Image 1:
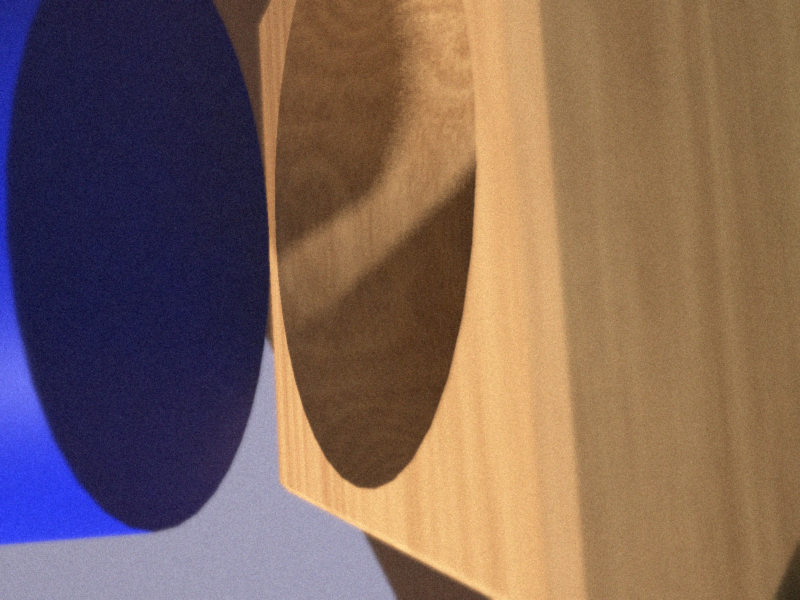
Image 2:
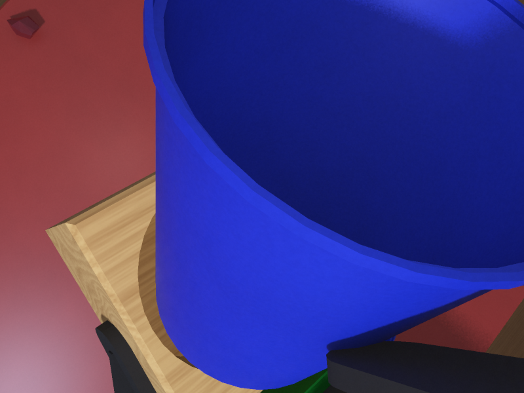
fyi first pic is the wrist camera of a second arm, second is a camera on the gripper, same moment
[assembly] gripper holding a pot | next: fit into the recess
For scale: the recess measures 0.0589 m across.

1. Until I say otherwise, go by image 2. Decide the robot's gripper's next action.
Swing the pot's rear end 26 deg toward the bottom of the picture and 15 deg further from the camera, pivoting on its tip. Shift the pot 5 mm toward the top of the picture and 3 mm further from the camera. Then push it straight in.
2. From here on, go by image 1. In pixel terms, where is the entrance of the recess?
(340, 191)
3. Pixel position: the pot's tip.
(185, 237)
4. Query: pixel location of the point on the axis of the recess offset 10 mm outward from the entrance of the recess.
(241, 188)
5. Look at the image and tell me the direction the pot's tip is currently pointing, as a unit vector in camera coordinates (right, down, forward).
[0.99, -0.01, -0.13]
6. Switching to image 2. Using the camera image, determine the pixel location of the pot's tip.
(254, 288)
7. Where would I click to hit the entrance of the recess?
(236, 269)
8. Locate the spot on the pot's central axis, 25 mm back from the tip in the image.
(282, 242)
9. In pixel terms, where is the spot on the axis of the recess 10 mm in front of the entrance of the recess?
(253, 269)
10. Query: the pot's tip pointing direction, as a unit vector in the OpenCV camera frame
[-0.27, 0.55, 0.79]
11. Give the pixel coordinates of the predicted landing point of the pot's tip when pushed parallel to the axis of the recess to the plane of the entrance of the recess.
(226, 286)
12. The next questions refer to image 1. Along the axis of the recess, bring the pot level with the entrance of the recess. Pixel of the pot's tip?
(351, 238)
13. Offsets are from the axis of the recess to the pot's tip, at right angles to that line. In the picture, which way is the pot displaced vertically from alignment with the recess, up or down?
Down
